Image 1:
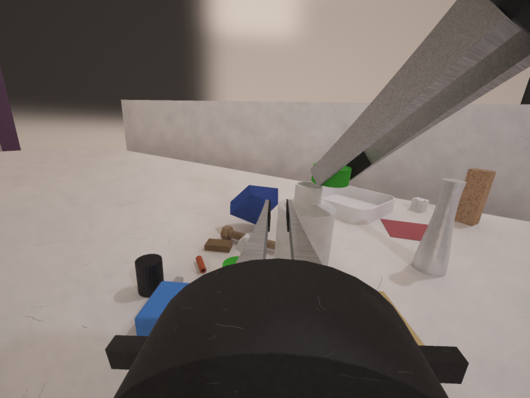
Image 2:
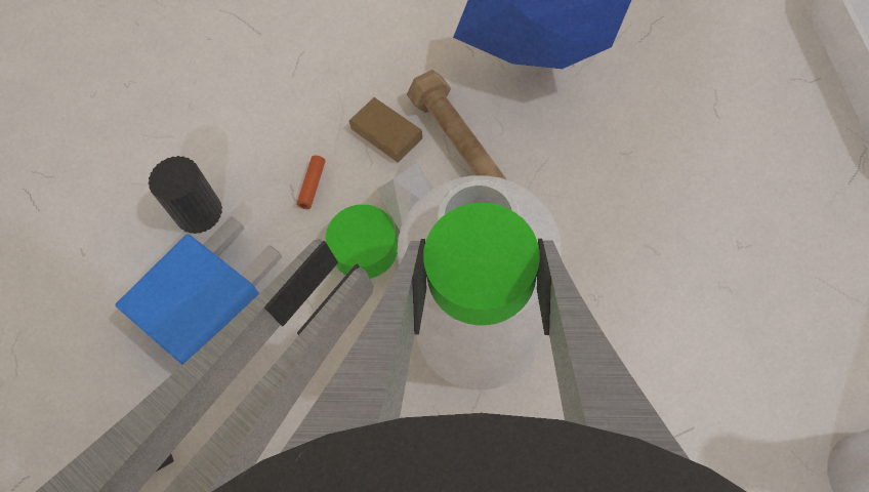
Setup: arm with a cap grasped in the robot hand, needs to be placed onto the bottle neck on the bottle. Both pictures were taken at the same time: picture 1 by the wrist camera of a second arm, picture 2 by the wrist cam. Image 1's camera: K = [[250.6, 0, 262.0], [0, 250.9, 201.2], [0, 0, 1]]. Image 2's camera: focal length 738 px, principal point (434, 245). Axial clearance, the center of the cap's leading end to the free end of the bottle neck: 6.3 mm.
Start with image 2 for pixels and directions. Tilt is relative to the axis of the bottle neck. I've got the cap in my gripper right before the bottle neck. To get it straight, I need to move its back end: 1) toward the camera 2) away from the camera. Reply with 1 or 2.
2
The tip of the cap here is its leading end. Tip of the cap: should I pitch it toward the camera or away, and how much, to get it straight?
Toward, 2°
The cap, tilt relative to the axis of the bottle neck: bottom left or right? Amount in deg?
0°
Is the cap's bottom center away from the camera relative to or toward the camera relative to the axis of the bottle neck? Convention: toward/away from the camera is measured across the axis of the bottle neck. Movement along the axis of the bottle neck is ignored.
Toward
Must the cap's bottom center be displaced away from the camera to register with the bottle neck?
Yes
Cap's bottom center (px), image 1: (329, 182)
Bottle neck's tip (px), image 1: (309, 184)
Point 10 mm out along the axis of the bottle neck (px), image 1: (310, 172)
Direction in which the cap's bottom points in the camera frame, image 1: [-0.07, 0.94, 0.34]
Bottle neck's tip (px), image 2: (478, 214)
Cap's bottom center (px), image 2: (481, 273)
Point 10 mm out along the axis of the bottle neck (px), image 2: (478, 196)
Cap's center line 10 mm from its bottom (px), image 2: (481, 258)
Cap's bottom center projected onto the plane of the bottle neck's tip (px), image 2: (481, 282)
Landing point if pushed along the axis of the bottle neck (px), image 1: (328, 190)
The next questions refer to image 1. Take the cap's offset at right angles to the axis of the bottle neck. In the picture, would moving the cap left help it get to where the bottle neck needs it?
Yes
